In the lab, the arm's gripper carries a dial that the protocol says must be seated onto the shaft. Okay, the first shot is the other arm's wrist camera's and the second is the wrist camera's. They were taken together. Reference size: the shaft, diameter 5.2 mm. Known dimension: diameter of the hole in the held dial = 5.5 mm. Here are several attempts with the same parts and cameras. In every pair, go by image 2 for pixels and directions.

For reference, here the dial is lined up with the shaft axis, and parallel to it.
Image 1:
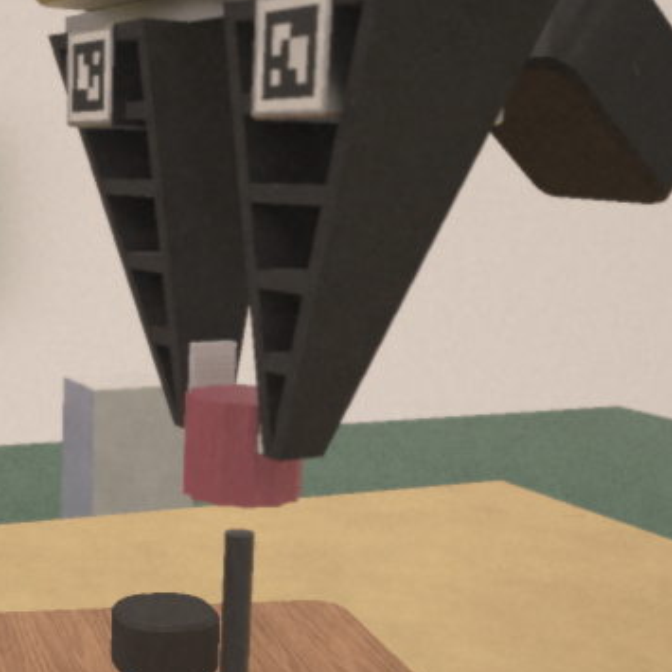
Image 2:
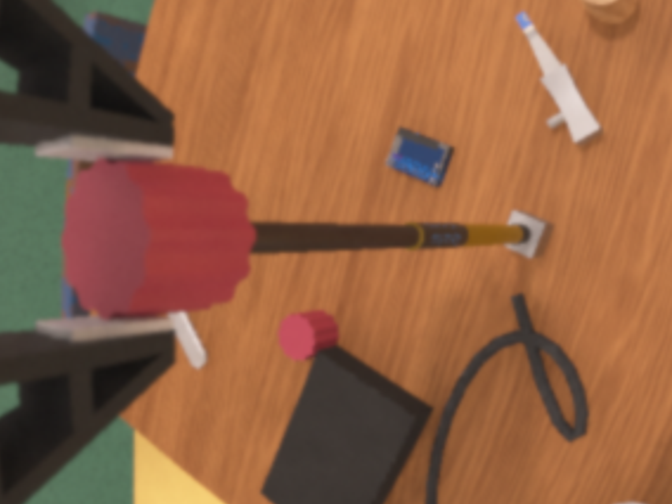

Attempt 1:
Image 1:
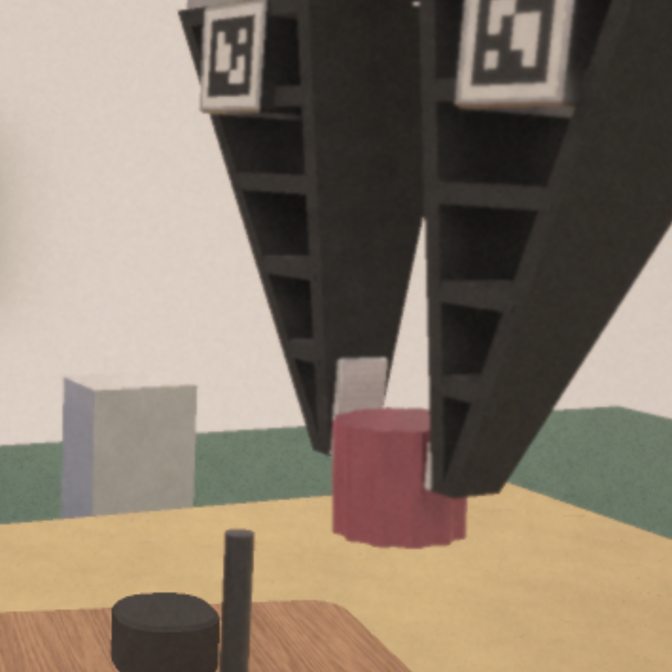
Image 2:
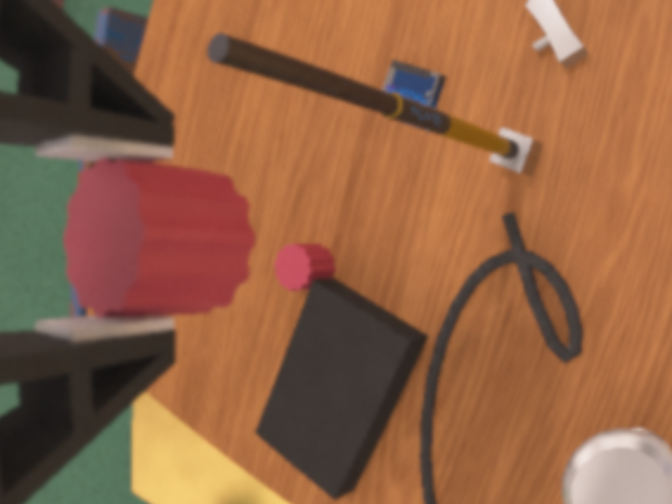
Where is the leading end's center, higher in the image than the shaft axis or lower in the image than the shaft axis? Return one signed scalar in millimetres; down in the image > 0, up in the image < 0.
29.8
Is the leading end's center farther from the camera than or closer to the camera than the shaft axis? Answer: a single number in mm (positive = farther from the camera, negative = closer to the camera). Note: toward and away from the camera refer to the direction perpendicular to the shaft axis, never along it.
-14.4
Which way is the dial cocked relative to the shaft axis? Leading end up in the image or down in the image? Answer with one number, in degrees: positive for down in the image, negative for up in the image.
1
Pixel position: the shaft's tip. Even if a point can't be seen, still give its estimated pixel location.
[217, 47]
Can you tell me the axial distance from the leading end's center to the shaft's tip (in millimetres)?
8.0

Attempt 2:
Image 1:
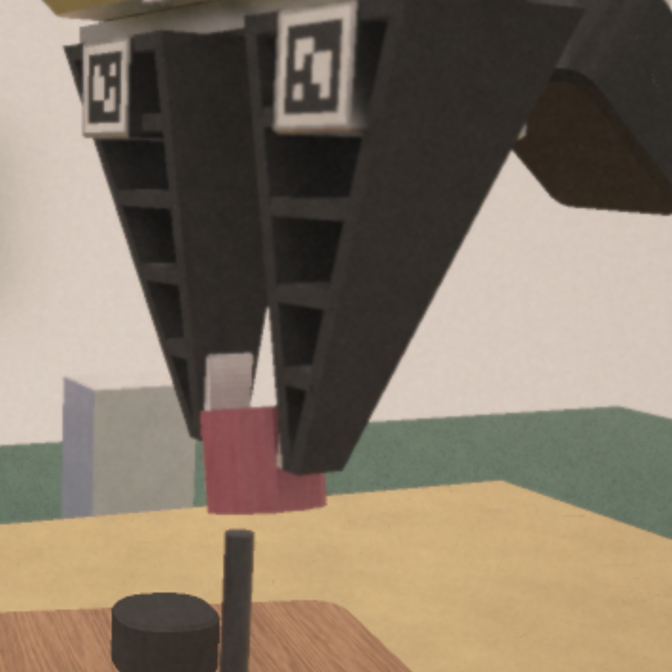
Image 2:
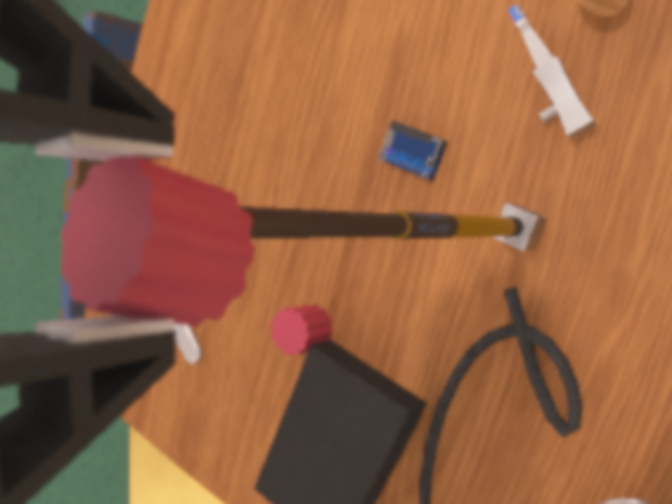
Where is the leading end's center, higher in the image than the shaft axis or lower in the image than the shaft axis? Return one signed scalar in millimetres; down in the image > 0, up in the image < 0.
5.0
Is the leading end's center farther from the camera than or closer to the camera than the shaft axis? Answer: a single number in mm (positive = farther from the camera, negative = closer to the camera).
-2.0
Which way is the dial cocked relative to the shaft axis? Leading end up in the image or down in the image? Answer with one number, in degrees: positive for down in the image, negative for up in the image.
12
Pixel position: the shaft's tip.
[219, 222]
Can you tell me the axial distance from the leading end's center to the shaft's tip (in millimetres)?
5.4

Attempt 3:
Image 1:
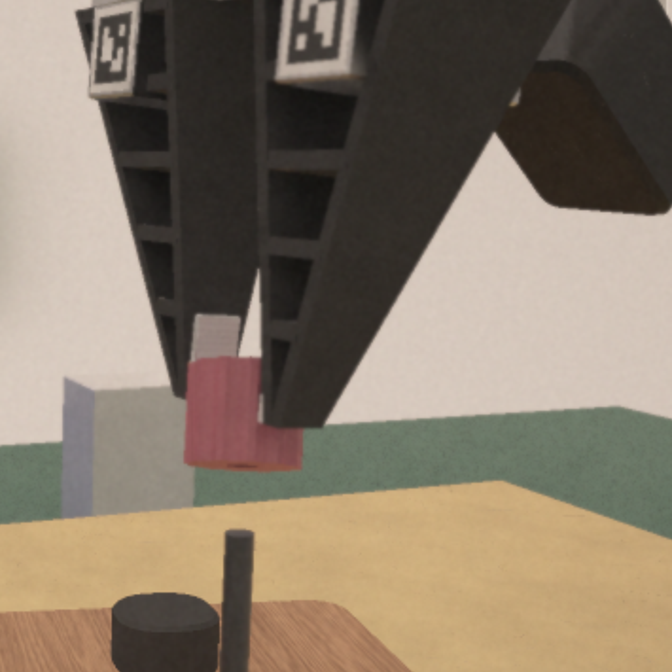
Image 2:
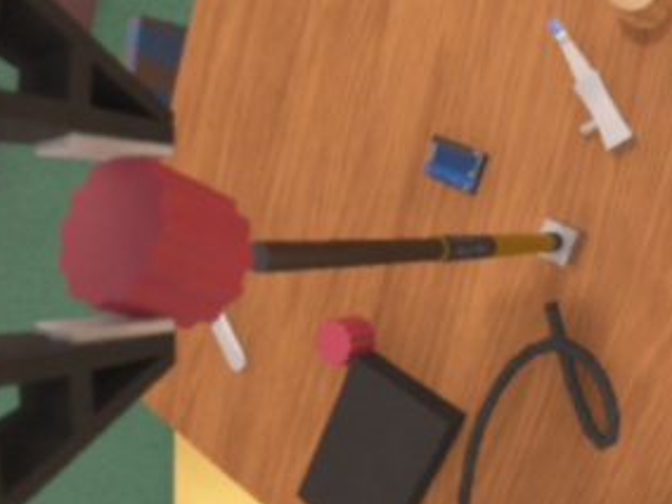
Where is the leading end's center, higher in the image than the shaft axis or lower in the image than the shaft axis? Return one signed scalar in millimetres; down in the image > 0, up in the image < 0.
0.0
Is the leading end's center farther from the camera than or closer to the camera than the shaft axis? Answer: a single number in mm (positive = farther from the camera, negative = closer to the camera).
0.0
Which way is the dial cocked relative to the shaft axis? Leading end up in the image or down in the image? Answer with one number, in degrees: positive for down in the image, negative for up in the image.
14
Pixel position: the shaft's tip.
[257, 257]
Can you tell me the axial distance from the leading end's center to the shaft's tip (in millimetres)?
11.9

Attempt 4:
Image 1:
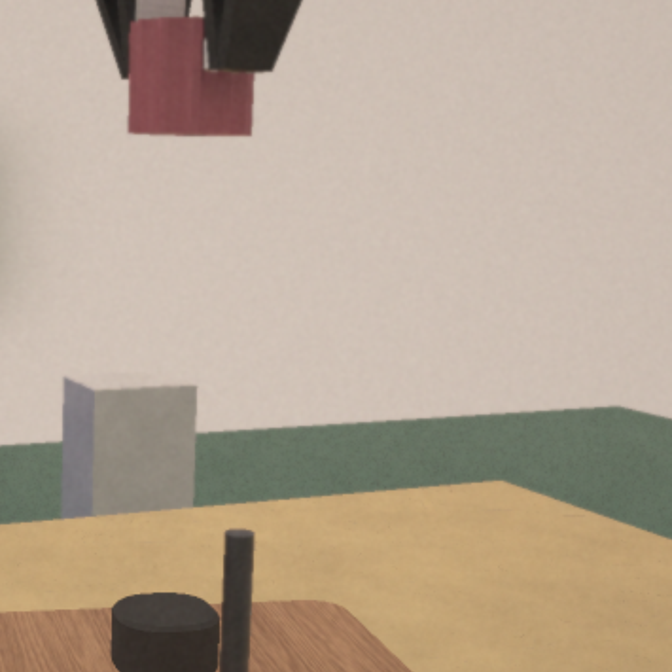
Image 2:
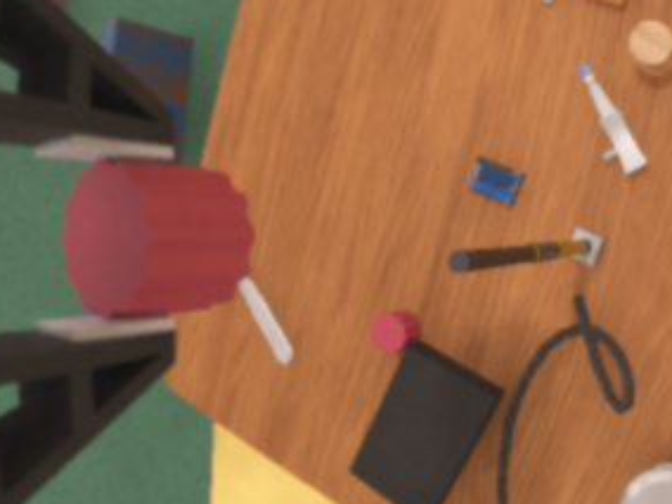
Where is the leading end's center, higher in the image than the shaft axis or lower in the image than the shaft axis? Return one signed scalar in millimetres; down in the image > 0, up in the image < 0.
-6.4
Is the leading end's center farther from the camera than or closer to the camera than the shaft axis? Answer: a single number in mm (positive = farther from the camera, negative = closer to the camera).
8.9
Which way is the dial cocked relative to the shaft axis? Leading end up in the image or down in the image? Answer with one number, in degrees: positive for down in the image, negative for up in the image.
0
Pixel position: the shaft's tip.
[458, 261]
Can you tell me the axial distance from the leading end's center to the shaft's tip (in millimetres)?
67.6
